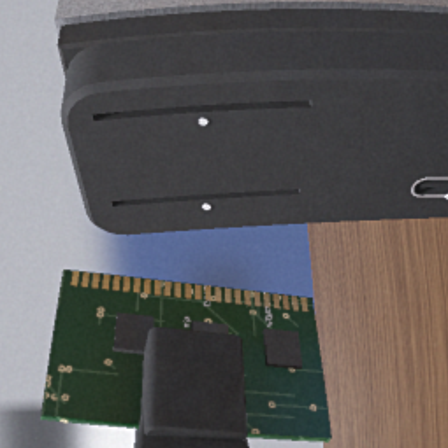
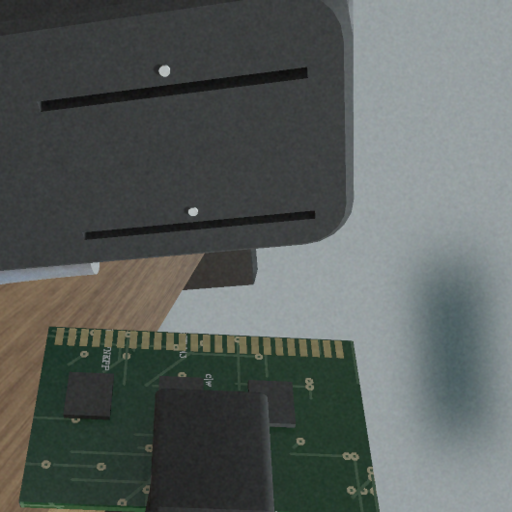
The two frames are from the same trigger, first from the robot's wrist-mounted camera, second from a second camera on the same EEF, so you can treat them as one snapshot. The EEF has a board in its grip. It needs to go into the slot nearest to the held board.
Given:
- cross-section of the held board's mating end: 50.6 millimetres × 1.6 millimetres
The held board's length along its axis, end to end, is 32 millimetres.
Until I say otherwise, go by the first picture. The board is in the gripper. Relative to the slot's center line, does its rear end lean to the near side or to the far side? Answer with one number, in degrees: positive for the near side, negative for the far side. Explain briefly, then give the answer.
Leading end at (190, 285)
10 mm back along its center line: (190, 326)
If it were straight, that would be at (193, 328)
The difference has a component of 2.6 px to the near side
At about 2.62 px/mm, that's 2.6 / 2.62 = 1.0 mm
Its rear end leans asin(1.0 / 10) = 6° that way, so its leading end points to the far side
Final answer: 6

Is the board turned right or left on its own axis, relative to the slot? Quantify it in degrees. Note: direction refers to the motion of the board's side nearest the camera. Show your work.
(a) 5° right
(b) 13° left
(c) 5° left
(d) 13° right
Across its leading end, its midline runs from (66, 271) to (308, 299)
Matched to the slot, that would run from (68, 289) to (314, 281)
So it's rolled about 13° right
Final answer: d

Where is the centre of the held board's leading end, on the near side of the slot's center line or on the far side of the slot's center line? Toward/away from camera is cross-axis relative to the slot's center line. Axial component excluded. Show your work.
The first picture: leading end at (190, 285), slot at (202, 108)
The second picture: leading end at (202, 335), slot at (196, 225)
Let g be the gap along the axis, d the offset away from the first picture's camera, and s the offset to the right in the first picture
s ≈ -5.8 mm
In the first picture it looks 34.2 mm out along the axis: 0.64 g + 0.77 d + 0.02 s = 34.2
In the second picture it looks 17.8 mm out along the axis: 0.6 g - 0.77 d + 0.22 s = 17.8
Solving: g = 43.1 mm, d = 8.8 mm
Final answer: Far side

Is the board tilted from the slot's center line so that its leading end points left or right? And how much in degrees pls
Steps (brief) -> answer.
Leading end at (190, 285)
10 mm back along its center line: (190, 326)
If it were straight, that would be at (193, 328)
The difference has a component of 2.2 px left
At about 5.29 px/mm, that's 2.2 / 5.29 = 0.4 mm
Its rear end leans asin(0.4 / 10) = 2° that way, so its leading end points right
Final answer: Right, 2°
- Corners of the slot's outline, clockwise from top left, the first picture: (93, 114), (311, 100), (310, 107), (94, 121)
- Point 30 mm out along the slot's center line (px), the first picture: (213, 204)
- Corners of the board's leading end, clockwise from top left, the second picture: (52, 325), (349, 339), (347, 345), (53, 331)
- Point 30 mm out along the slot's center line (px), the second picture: (185, 321)
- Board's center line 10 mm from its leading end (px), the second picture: (201, 384)
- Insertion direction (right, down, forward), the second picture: [0.07, -0.74, 0.67]
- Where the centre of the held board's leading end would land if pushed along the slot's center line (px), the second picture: (215, 188)
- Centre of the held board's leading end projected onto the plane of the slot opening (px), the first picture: (181, 138)

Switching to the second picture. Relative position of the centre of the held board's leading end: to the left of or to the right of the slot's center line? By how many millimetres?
Right, 3.3 mm

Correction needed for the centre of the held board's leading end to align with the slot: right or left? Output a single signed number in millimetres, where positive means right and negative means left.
-3.3

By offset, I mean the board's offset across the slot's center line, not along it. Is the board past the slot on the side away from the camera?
No
